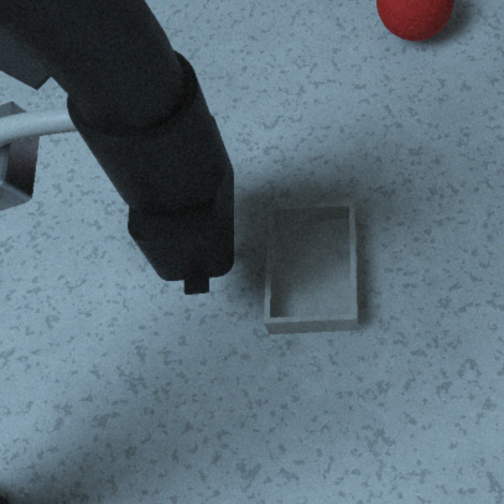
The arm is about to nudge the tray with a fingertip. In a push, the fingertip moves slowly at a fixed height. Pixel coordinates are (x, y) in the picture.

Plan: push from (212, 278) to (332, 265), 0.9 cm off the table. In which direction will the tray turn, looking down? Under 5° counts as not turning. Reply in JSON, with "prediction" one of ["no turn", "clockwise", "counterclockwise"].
{"prediction": "no turn"}
